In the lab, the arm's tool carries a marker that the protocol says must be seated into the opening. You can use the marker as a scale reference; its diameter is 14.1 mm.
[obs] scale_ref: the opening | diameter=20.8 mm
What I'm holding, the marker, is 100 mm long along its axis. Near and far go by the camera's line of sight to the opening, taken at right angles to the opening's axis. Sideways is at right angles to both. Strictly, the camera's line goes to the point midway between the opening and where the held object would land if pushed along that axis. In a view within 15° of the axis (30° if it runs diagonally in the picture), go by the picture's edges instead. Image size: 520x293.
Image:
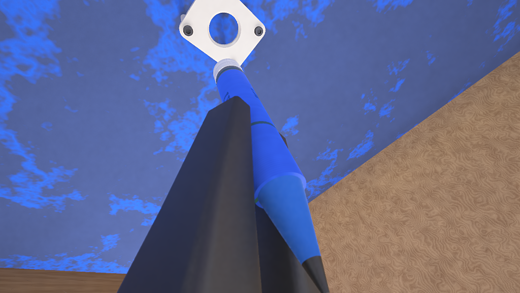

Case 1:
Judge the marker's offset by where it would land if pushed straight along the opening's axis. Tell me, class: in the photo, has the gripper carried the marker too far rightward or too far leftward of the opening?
It has carried it too far leftward.
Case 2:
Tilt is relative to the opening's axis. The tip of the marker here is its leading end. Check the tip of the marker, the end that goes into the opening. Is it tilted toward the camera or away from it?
Away from it
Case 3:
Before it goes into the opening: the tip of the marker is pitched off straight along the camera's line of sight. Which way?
Away from the lens
